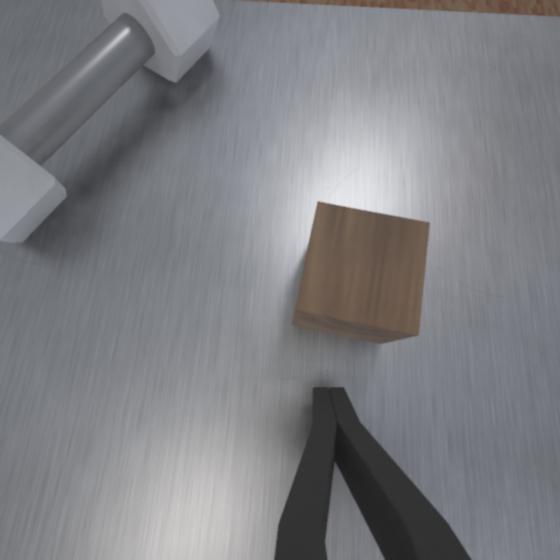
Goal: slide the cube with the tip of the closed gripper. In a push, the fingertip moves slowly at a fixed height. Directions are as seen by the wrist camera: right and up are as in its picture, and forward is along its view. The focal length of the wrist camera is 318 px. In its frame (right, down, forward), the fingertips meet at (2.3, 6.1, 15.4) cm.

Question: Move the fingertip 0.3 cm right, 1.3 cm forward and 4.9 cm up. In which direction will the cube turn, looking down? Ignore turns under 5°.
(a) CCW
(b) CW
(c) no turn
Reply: b
